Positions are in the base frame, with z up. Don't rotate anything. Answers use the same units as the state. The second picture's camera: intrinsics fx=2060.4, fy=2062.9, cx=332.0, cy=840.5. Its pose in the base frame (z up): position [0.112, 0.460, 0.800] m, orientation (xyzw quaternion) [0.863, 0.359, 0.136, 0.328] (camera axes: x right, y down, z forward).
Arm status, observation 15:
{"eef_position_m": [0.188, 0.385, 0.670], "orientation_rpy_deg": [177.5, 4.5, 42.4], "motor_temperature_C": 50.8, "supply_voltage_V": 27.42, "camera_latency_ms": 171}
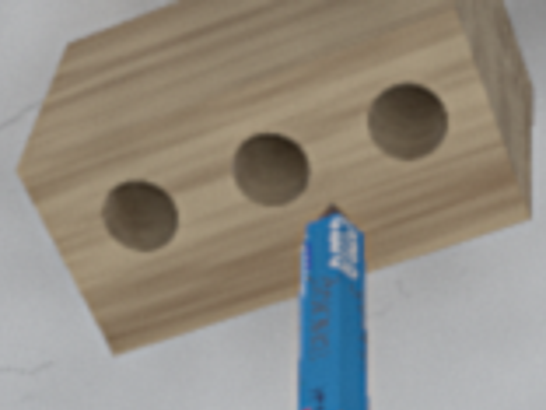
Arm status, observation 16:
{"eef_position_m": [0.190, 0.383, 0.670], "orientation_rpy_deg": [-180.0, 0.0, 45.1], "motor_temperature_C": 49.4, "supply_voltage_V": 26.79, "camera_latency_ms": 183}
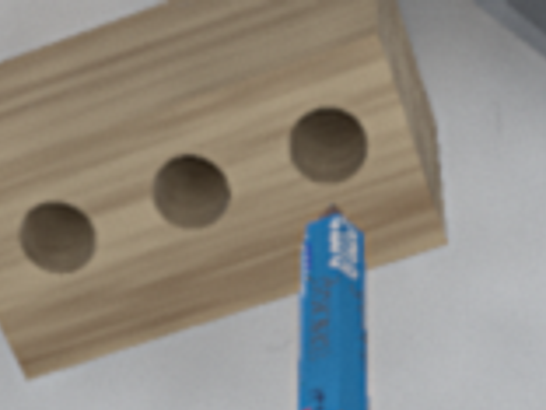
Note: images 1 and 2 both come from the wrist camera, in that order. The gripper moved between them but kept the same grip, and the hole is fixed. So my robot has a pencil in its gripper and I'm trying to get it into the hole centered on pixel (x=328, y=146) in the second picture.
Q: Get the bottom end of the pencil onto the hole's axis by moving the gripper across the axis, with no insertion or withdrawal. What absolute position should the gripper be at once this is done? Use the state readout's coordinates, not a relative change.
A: [0.190, 0.383, 0.670]
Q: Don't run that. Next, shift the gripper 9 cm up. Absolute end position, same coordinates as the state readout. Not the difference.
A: [0.190, 0.383, 0.760]
